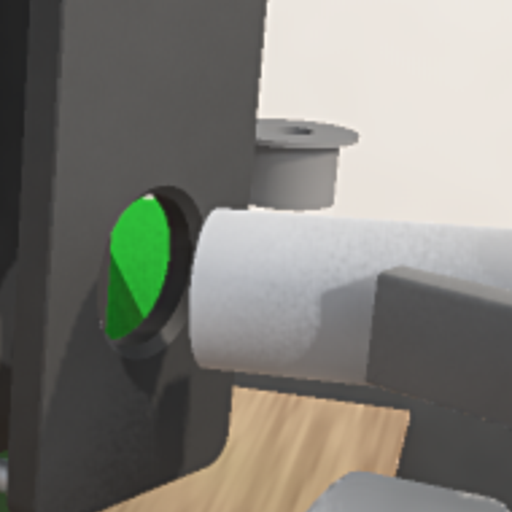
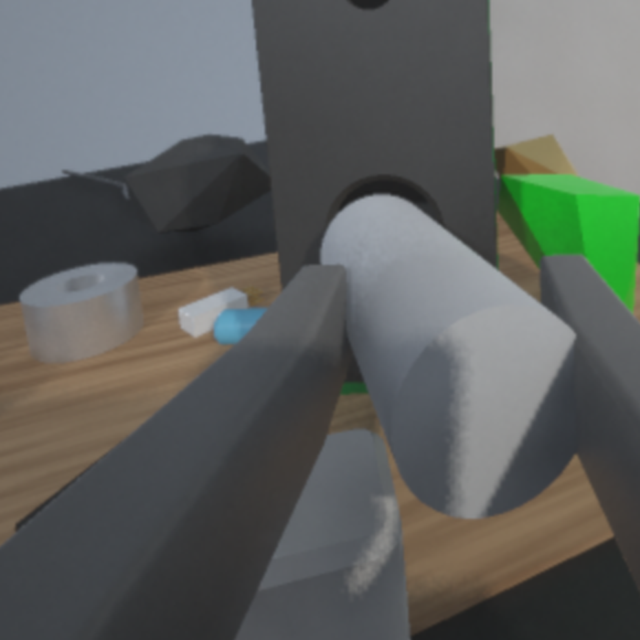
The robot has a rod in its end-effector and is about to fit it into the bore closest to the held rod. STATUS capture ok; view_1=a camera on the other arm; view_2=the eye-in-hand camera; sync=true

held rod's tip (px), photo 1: (211, 288)
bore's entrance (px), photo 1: (153, 273)
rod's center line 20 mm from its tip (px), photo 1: (348, 300)
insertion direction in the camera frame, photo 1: [-0.69, -0.22, 0.69]
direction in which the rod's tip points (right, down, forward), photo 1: [-0.89, -0.09, 0.44]
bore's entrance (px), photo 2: (385, 233)
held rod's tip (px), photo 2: (379, 251)
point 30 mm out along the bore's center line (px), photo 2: (365, 292)
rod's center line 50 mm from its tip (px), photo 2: (465, 368)
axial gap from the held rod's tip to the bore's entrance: 10.7 mm
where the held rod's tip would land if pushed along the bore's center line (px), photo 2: (385, 233)
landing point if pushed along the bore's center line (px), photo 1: (153, 273)
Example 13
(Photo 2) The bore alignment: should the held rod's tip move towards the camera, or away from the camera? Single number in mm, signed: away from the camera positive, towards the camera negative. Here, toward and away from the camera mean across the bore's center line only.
-0.1
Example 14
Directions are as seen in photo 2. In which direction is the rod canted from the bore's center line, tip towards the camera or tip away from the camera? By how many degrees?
away, 10 degrees
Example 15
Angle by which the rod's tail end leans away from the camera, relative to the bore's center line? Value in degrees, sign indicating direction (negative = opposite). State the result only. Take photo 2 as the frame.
-10
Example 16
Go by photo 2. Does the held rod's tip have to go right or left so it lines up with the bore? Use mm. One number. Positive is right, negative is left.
0.0
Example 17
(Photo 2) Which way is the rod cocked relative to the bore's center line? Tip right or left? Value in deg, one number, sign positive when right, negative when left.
-17
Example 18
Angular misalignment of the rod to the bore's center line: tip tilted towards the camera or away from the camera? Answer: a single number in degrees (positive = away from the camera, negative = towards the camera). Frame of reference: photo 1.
-18
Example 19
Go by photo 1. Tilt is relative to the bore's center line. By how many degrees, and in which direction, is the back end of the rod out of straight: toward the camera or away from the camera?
18°, away from the camera
